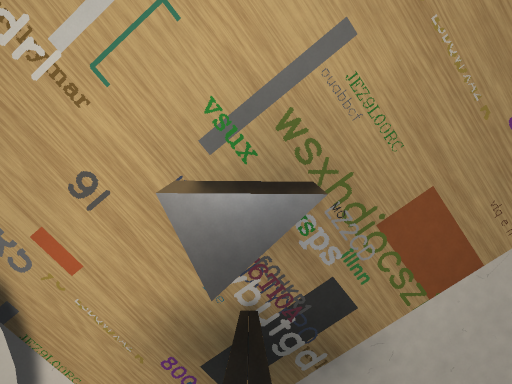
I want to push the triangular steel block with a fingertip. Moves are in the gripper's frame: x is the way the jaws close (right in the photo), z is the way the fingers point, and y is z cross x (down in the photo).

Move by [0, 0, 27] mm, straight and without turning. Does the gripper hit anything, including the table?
Yes
